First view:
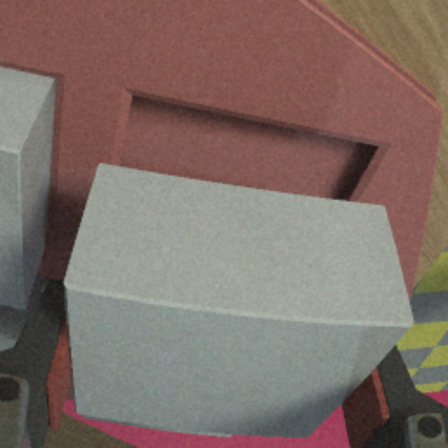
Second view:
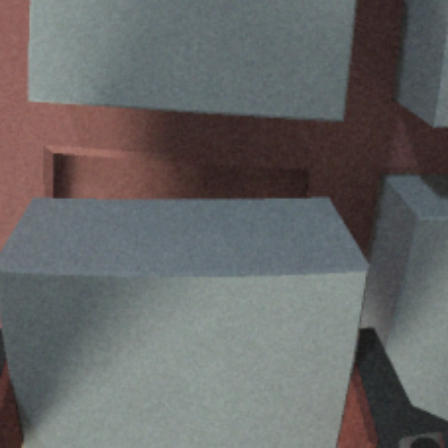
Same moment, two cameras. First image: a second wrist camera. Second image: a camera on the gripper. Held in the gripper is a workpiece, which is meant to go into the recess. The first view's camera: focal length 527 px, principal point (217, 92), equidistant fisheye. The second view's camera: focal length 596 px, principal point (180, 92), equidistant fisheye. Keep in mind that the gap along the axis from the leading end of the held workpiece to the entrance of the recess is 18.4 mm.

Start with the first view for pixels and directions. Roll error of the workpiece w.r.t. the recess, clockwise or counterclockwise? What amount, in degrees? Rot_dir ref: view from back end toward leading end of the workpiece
Counterclockwise, 4°
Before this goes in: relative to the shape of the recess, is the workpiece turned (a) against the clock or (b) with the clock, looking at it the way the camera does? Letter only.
a
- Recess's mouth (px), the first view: (228, 212)
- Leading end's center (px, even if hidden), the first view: (220, 272)
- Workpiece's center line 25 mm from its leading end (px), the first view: (216, 373)
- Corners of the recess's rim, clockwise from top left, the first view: (131, 97), (380, 148), (296, 290), (104, 259)
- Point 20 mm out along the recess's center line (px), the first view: (228, 278)
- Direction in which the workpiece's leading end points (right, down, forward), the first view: [0.03, -0.56, 0.83]
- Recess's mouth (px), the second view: (174, 278)
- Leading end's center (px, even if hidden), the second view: (180, 322)
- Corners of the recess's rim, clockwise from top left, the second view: (52, 154), (311, 171), (278, 376), (57, 361)
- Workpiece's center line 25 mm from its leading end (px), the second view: (180, 404)
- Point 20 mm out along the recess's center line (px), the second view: (171, 327)
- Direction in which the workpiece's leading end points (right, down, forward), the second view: [0.00, -0.21, 0.98]
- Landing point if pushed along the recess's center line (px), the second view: (182, 277)
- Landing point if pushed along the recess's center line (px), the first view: (220, 211)
